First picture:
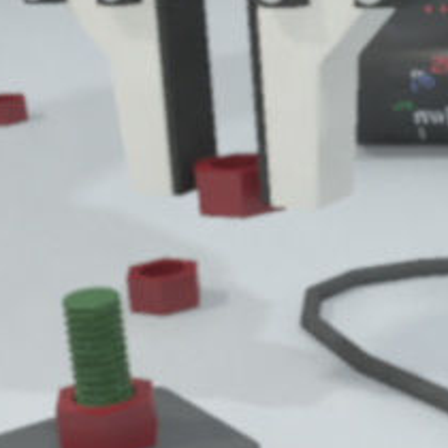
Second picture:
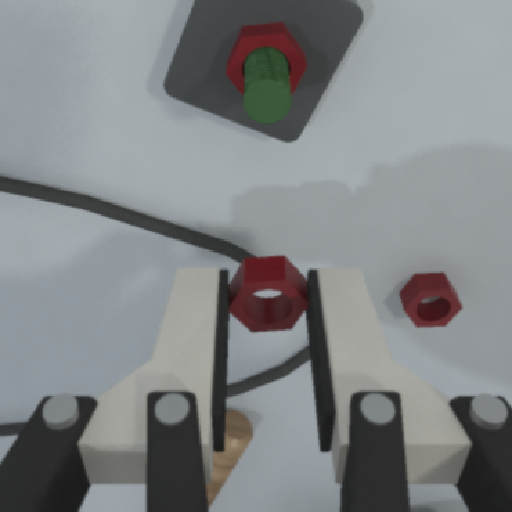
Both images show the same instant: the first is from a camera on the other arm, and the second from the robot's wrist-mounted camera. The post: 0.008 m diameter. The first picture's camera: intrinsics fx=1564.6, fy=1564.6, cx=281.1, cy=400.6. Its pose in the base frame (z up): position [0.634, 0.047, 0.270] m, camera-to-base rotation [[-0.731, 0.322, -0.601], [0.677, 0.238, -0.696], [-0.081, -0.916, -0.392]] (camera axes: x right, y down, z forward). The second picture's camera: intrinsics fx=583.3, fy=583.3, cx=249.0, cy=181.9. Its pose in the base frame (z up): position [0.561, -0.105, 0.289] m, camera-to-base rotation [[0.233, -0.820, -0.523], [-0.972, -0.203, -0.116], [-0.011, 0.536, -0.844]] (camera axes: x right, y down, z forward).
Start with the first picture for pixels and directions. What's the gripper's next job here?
Tilt the held piece's back end 2 deg to the near side, pivoting on its leading end. Move the held piece 0.0224 m left and 0.0282 m to the near side. Then push it straight on.
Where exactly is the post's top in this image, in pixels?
(90, 296)
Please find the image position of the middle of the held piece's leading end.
(242, 207)
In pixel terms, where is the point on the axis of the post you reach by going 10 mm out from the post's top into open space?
(81, 222)
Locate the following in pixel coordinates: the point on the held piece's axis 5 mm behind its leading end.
(240, 174)
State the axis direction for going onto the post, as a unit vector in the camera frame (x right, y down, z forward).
[0.08, 0.92, 0.39]
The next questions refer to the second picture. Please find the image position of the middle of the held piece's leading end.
(267, 280)
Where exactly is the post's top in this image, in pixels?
(267, 103)
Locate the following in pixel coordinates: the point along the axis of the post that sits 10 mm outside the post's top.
(268, 132)
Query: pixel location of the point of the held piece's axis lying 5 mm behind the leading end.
(268, 300)
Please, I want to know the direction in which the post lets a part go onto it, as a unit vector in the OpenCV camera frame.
[0.01, -0.54, 0.84]
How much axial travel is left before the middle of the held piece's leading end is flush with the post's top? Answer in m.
0.0017 m
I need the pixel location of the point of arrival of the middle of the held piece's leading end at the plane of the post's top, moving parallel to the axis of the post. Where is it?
(267, 274)
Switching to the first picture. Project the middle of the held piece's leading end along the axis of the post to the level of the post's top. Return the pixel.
(243, 218)
